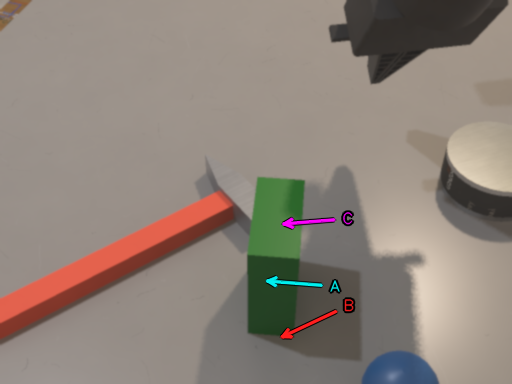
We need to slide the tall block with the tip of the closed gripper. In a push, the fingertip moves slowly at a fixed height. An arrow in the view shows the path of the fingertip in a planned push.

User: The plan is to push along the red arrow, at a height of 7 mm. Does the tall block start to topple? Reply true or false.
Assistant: false
